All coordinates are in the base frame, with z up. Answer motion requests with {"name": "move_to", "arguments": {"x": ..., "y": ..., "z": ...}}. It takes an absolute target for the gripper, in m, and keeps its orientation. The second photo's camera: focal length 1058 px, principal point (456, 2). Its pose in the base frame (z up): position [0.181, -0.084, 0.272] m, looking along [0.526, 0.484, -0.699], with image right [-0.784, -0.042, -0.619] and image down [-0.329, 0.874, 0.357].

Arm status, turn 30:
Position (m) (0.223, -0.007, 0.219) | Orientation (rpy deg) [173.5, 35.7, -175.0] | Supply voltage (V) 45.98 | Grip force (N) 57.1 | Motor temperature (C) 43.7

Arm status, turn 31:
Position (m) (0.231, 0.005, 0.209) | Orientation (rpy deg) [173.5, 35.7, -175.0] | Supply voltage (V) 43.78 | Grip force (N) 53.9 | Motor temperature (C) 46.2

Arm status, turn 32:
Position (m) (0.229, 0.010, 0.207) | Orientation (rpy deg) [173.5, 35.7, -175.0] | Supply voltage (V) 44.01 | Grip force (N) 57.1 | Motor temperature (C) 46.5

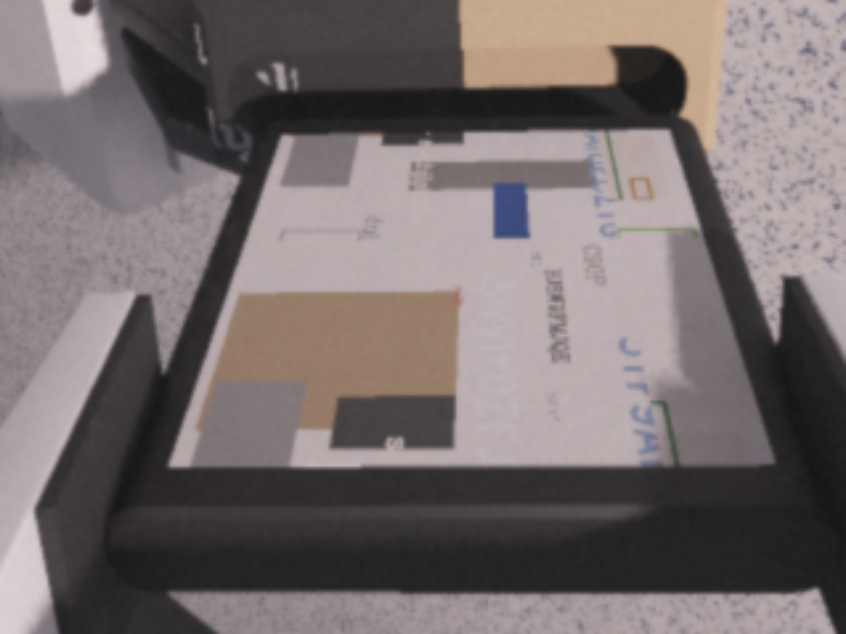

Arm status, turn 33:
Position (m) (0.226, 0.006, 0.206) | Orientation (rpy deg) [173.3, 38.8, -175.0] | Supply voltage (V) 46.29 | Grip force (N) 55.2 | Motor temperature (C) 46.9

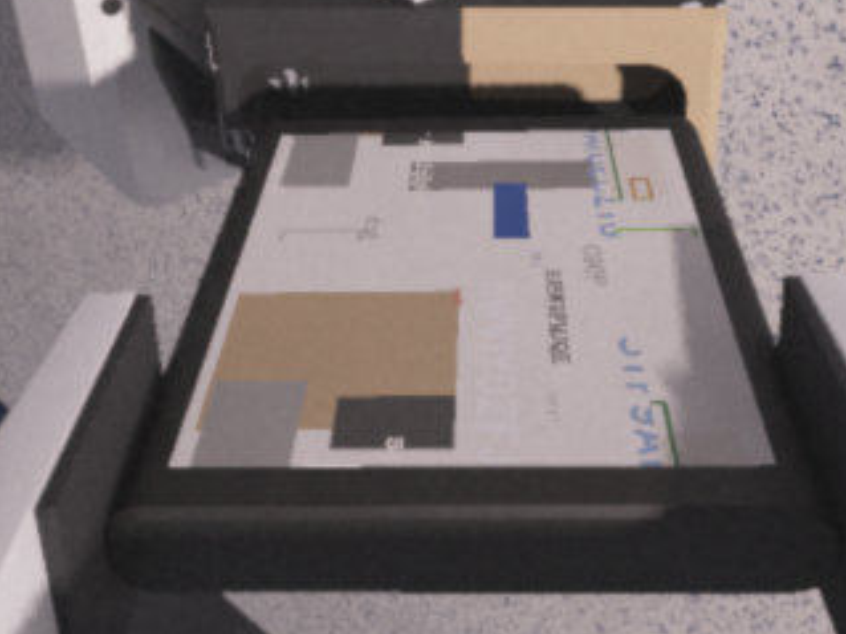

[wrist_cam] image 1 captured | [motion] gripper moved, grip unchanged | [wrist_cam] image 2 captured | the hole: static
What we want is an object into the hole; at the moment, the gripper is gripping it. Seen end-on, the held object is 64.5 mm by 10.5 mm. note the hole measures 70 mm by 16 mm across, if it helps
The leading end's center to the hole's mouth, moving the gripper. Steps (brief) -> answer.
Now at (0.226, 0.006, 0.206)
Move by (0.009, 0.001, -0.007)
x: 0.226 + 0.009 = 0.235
y: 0.006 + 0.001 = 0.007
z: 0.206 - 0.007 = 0.199
Answer: {"name": "move_to", "arguments": {"x": 0.235, "y": 0.007, "z": 0.199}}

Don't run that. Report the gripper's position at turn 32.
(0.229, 0.010, 0.207)

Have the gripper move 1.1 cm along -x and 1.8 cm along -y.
{"name": "move_to", "arguments": {"x": 0.215, "y": -0.012, "z": 0.206}}
